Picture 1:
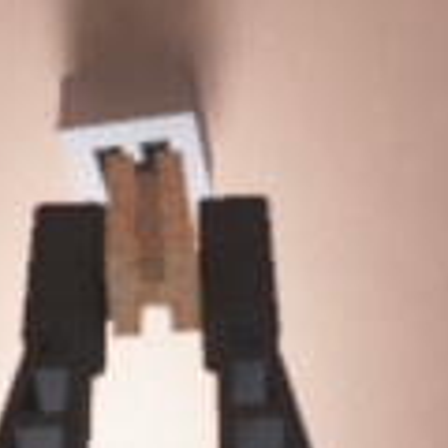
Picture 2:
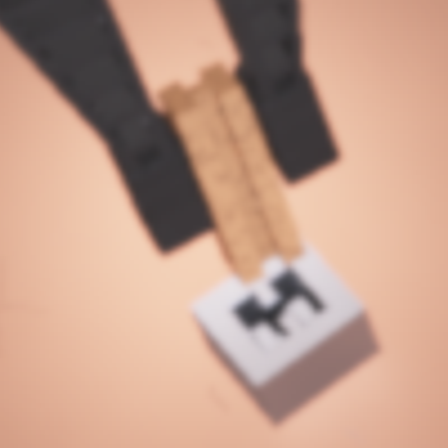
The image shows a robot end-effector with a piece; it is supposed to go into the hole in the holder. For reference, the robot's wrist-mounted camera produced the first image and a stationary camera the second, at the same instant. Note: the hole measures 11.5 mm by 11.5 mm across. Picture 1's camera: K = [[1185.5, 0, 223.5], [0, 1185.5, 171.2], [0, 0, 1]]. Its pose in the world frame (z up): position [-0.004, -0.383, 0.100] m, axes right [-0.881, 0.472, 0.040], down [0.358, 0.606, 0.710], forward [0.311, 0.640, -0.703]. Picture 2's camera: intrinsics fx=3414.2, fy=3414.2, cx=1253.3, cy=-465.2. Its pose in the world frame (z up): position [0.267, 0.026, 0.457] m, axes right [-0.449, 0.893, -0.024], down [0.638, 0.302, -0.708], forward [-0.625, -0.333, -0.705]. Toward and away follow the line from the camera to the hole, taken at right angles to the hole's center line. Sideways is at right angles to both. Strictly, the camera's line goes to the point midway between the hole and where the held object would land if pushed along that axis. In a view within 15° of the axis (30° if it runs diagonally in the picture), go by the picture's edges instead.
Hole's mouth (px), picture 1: [138, 171]
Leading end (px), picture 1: [147, 186]
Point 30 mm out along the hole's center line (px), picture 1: [135, 323]
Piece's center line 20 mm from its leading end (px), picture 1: [151, 245]
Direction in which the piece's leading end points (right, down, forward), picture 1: [-0.08, -0.39, 0.92]
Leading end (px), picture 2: [265, 257]
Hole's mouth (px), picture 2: [277, 307]
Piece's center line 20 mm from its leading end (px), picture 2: [226, 159]
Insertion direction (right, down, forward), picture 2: [0.02, 0.71, 0.71]
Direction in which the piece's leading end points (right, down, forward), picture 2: [0.20, 0.89, 0.41]
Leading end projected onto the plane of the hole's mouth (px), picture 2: [276, 283]
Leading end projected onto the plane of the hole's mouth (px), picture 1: [147, 150]
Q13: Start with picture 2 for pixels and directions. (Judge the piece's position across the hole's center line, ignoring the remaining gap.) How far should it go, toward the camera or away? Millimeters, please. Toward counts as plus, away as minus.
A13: +5 mm
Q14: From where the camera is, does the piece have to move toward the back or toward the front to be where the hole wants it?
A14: front
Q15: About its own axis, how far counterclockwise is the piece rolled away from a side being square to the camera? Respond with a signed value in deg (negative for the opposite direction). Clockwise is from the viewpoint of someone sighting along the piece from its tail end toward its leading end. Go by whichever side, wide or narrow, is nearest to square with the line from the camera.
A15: 7
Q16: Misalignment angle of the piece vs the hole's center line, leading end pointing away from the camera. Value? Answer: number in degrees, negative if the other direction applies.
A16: -23
